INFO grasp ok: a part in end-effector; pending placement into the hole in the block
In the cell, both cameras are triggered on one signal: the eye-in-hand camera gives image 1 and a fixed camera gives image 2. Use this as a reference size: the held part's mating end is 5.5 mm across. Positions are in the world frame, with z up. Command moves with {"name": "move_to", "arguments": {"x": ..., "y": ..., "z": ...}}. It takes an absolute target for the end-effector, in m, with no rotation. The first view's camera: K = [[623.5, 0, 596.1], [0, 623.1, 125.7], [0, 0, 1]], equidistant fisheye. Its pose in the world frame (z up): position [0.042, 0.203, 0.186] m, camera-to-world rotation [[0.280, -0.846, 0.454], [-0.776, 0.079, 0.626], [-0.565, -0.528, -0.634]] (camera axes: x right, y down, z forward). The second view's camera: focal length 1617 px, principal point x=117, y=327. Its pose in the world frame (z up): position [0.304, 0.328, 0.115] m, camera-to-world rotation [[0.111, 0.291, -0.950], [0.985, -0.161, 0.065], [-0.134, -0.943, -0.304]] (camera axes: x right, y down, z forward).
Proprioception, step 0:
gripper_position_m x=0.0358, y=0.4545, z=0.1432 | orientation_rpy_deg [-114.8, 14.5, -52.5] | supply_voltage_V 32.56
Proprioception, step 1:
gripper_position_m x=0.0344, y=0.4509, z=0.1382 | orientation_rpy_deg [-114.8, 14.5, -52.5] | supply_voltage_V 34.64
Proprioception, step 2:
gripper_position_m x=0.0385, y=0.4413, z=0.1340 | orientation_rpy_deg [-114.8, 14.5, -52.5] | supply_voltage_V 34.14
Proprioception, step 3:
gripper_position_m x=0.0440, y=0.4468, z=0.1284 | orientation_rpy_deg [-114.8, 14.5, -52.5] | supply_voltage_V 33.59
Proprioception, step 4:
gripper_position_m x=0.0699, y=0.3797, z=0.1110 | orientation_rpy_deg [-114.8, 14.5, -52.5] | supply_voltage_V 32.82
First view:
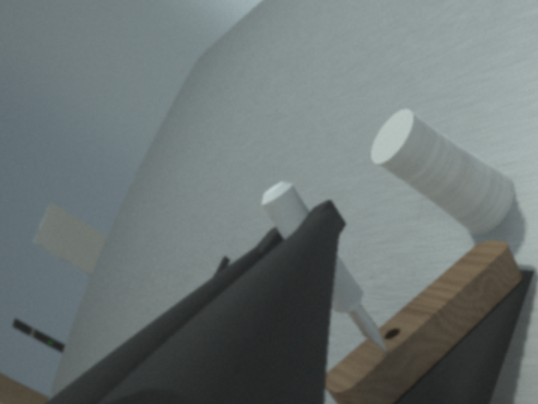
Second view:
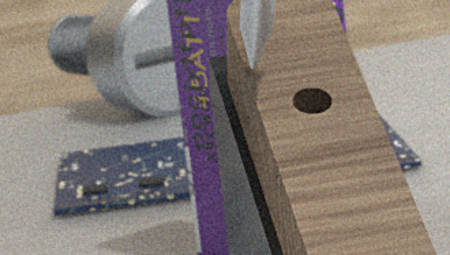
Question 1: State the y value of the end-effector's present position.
0.3797

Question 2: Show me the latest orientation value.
[-114.8, 14.5, -52.5]

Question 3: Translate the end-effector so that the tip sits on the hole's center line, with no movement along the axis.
{"name": "move_to", "arguments": {"x": 0.0770, "y": 0.3875, "z": 0.1067}}

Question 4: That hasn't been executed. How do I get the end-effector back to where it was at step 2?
{"name": "move_to", "arguments": {"x": 0.0385, "y": 0.4413, "z": 0.1340}}
